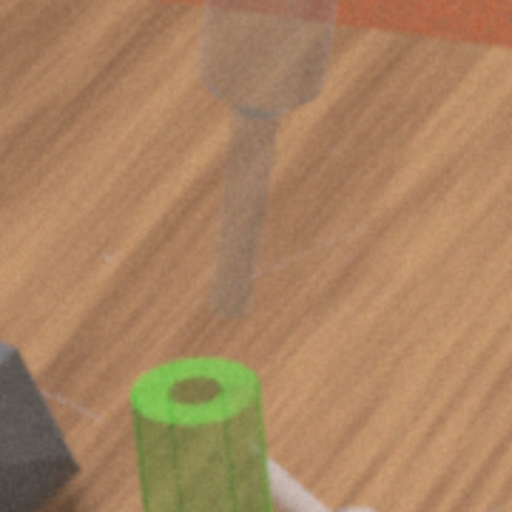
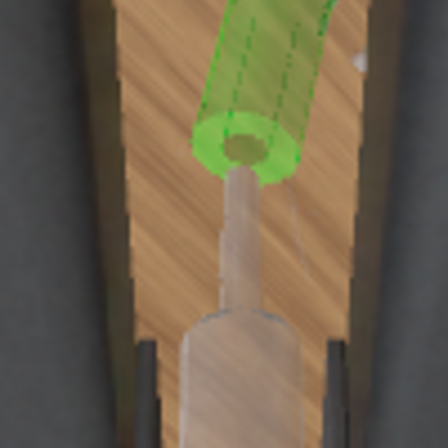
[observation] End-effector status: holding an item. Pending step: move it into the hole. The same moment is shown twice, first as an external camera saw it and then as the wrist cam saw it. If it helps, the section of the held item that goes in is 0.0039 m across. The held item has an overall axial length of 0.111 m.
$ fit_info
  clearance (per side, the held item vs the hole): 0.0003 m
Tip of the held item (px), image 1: [229, 309]
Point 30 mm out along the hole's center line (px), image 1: [160, 64]
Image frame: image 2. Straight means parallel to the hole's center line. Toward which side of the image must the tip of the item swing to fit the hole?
Right
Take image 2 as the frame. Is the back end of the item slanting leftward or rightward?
It slants rightward.
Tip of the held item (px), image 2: [241, 178]
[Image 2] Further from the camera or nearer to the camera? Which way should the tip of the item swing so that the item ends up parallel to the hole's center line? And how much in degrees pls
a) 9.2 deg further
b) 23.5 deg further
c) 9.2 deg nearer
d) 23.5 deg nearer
c
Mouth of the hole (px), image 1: [195, 390]
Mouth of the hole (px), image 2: [245, 149]
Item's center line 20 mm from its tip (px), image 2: [241, 328]
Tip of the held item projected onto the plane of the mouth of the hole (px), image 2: [253, 126]
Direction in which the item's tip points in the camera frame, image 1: [-0.07, 0.84, 0.54]
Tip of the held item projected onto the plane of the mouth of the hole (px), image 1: [237, 382]
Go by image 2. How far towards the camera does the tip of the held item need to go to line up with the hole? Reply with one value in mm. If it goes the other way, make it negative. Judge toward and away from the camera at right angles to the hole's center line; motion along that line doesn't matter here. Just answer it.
-3.5
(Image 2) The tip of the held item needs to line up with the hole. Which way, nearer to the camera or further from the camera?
Further
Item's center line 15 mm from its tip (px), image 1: [250, 154]
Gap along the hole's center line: 6.9 mm
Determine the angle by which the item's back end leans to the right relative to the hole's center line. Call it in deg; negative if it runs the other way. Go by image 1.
11.0
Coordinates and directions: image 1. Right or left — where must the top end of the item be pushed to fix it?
It must be pushed to the left.
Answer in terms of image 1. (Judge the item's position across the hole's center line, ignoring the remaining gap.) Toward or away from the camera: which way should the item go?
Toward the camera
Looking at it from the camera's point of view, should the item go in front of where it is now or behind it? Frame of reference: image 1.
front
